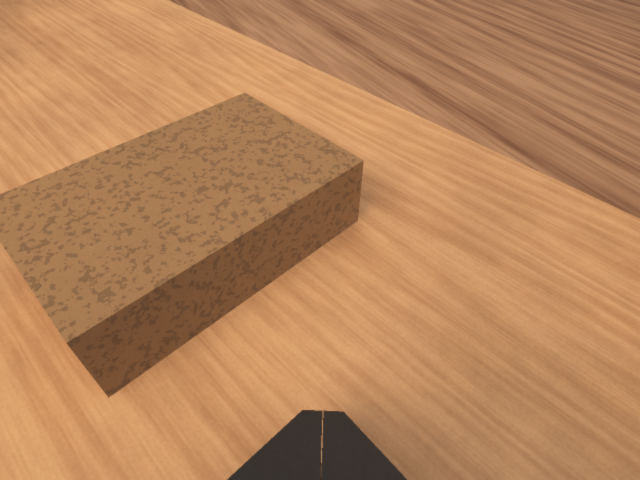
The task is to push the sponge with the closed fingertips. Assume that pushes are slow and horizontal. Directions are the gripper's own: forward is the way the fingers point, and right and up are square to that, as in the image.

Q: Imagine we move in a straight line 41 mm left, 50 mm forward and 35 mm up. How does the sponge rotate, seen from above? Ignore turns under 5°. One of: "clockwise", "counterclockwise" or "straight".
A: straight

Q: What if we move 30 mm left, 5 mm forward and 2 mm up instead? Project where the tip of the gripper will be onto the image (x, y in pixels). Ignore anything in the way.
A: [192, 415]

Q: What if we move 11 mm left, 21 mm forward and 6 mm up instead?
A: [281, 370]

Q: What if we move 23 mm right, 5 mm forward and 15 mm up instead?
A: [426, 374]
